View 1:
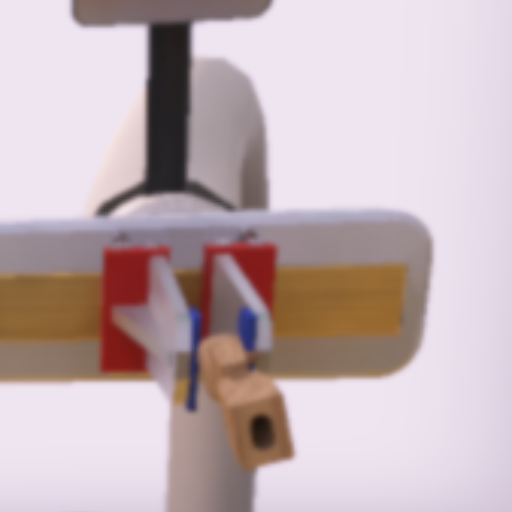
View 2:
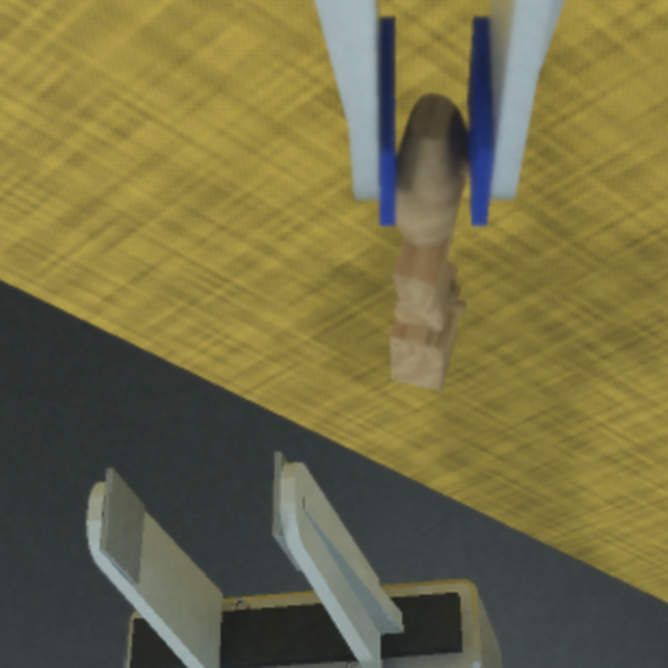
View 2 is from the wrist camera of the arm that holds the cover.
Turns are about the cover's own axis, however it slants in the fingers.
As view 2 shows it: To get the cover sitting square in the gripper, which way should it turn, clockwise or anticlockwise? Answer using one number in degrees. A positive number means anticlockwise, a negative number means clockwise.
15

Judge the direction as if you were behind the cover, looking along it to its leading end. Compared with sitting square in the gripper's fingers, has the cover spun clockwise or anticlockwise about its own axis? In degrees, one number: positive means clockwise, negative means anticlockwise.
15

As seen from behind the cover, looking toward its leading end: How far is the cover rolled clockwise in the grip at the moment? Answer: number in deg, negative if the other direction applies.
15

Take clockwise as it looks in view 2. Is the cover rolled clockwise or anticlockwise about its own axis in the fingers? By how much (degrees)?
Clockwise, 15 degrees
